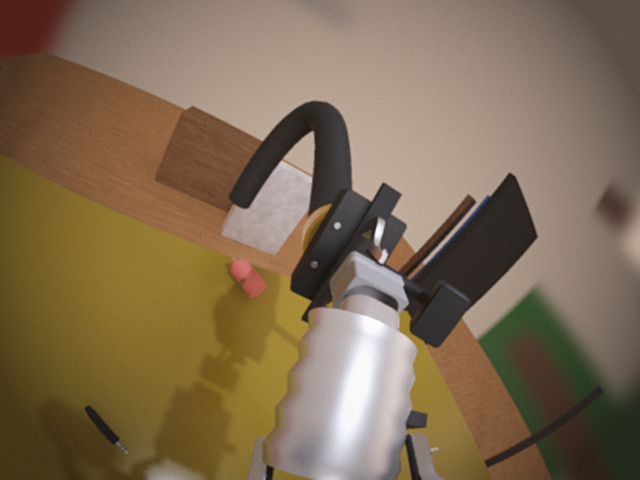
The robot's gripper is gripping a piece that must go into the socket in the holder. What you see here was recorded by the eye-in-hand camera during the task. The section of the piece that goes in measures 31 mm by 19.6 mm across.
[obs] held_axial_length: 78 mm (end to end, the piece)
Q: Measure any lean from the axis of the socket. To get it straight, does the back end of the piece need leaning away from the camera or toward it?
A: Toward the camera
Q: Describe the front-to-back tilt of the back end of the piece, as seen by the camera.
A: Leaning away from the camera
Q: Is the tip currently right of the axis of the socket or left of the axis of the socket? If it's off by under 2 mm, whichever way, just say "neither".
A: neither
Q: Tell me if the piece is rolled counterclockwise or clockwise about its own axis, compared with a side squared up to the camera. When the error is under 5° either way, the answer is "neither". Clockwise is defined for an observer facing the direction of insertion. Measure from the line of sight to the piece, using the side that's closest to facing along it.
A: Clockwise
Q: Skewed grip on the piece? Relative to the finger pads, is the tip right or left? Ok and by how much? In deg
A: 14° right
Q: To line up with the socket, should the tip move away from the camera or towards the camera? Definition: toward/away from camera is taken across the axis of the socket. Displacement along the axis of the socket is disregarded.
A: Away
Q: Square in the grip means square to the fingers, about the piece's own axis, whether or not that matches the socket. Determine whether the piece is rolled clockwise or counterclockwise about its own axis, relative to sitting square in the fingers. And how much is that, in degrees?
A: 29° clockwise
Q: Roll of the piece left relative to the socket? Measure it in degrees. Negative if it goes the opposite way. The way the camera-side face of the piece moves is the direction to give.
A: -1
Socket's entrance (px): (371, 305)
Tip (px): (370, 311)
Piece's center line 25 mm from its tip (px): (362, 358)
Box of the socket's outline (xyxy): [342, 285, 398, 322]
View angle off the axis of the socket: 41°
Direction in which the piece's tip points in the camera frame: [0.26, -0.64, 0.72]
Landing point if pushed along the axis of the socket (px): (368, 299)
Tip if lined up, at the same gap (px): (373, 316)
